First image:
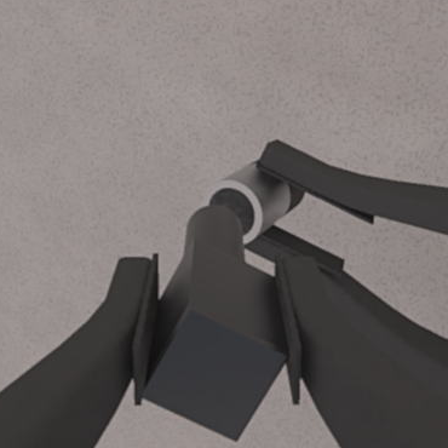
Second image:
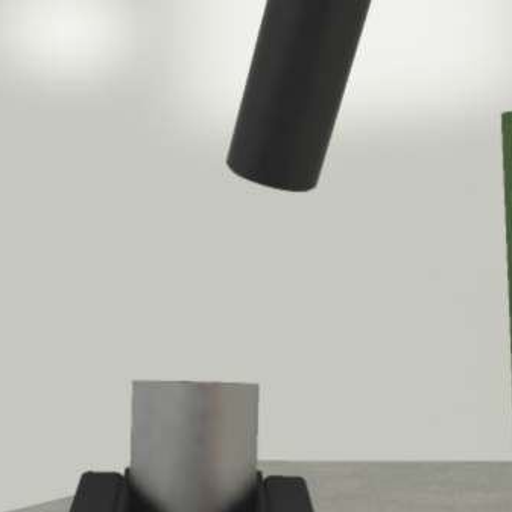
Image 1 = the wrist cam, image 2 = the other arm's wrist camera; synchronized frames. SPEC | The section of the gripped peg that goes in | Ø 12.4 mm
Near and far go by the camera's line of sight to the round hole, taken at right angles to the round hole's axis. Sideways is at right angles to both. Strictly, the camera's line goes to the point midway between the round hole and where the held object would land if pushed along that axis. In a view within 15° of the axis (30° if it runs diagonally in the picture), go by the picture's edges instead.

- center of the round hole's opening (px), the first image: (231, 212)
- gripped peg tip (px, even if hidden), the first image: (214, 230)
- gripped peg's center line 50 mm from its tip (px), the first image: (213, 339)
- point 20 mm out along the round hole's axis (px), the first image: (193, 237)
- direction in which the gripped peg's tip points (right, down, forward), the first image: [0.00, -0.26, 0.96]
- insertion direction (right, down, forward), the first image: [0.47, -0.24, 0.85]
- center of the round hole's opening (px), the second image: (195, 381)
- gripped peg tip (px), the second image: (270, 177)
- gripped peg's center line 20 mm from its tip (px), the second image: (313, 18)
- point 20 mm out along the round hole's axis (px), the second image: (199, 236)
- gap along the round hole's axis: 27.1 mm
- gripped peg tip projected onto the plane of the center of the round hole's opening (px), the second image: (265, 384)
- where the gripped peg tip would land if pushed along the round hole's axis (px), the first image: (264, 197)
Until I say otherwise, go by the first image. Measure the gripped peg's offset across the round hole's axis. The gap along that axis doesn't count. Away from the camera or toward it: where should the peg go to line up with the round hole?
Away from it
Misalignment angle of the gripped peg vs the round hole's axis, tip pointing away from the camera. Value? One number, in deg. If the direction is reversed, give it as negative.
23
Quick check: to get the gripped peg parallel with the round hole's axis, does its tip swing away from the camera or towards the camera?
towards
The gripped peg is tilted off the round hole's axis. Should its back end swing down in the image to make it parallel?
no
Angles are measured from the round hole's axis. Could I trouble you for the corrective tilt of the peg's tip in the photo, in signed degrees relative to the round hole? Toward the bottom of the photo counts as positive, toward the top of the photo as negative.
+16°
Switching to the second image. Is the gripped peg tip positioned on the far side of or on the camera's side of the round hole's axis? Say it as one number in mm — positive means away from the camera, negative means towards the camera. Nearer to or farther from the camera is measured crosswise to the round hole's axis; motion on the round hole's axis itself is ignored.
-5.7
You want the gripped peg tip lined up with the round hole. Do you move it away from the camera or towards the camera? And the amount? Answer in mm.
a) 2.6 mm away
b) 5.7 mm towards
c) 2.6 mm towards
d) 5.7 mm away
d
